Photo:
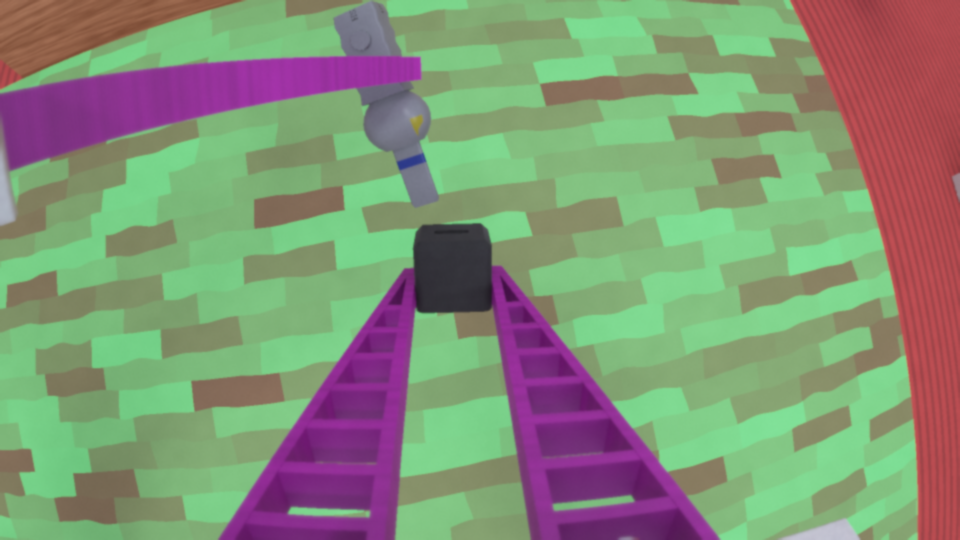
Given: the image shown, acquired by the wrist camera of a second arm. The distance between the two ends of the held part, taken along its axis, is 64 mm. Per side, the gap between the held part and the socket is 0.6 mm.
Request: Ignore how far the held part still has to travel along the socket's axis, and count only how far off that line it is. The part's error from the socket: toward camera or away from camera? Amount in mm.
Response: Away from camera, 10.1 mm.

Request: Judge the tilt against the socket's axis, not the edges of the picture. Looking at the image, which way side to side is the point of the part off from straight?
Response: Right

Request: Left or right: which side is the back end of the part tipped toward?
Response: Left

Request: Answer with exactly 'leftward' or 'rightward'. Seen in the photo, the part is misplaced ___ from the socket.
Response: leftward

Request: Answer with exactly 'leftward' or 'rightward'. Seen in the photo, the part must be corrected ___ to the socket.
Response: rightward

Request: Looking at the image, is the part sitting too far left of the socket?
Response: Yes

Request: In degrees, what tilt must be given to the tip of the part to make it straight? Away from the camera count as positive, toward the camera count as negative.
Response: +5°
